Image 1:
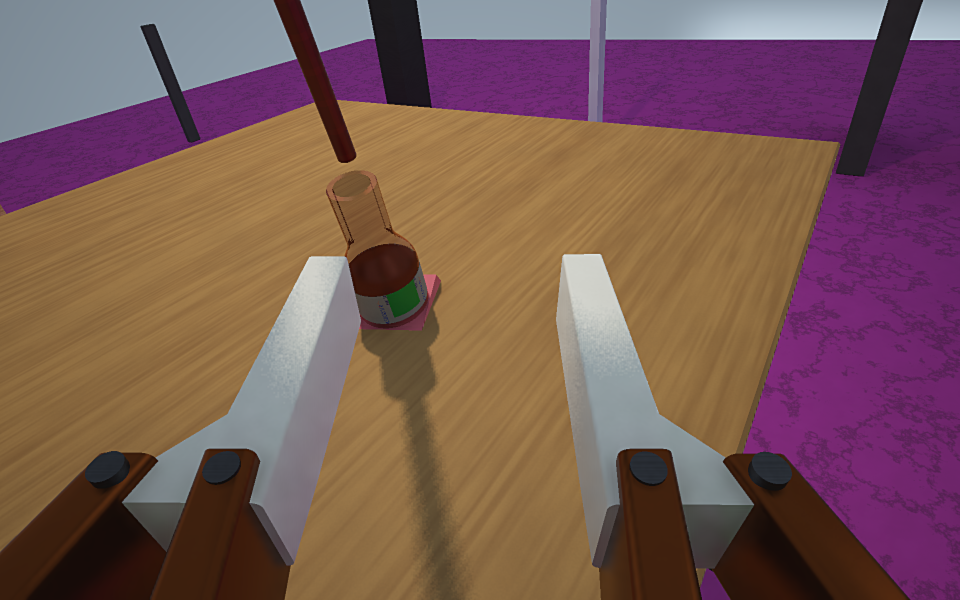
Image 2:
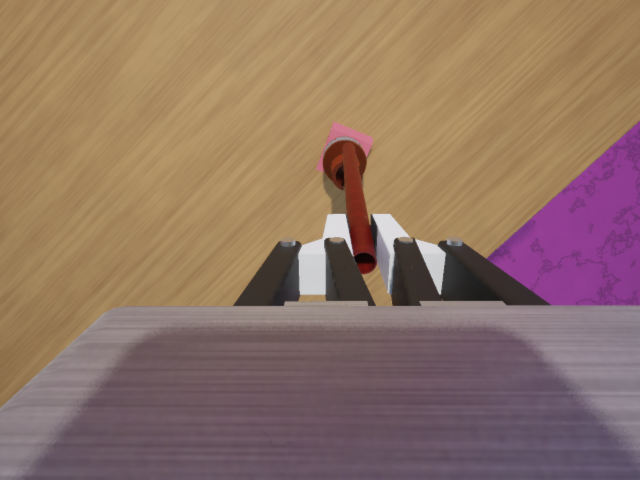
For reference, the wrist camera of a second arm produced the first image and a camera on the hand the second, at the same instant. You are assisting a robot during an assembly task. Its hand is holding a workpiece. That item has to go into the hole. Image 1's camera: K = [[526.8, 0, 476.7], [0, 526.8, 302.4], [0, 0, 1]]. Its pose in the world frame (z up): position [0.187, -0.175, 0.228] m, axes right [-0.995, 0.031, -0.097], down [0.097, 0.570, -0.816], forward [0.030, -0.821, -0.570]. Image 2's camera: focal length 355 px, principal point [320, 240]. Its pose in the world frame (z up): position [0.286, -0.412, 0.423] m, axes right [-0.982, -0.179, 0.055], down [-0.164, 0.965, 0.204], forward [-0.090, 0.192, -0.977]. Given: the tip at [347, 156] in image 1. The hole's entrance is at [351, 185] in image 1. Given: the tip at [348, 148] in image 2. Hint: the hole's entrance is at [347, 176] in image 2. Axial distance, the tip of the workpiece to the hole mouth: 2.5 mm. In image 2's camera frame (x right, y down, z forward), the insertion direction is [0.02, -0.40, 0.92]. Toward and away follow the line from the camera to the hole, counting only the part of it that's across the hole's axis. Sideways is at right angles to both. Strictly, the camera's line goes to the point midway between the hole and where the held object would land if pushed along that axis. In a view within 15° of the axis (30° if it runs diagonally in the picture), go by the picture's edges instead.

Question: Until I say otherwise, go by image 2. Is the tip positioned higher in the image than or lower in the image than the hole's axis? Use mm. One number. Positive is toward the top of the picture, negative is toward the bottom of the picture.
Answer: 22

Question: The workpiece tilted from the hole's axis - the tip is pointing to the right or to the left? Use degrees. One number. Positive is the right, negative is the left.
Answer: 1

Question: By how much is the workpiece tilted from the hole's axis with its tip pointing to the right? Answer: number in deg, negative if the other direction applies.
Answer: 1

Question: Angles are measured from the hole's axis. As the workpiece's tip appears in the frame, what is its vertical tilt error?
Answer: Tip tilted up

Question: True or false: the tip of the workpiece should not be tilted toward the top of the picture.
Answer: True
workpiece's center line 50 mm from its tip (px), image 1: [309, 58]
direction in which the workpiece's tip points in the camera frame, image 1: [0.12, 0.61, 0.78]
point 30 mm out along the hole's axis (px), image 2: [349, 185]
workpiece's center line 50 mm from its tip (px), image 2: [351, 167]
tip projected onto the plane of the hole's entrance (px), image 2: [348, 148]
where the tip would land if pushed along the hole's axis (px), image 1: [348, 161]
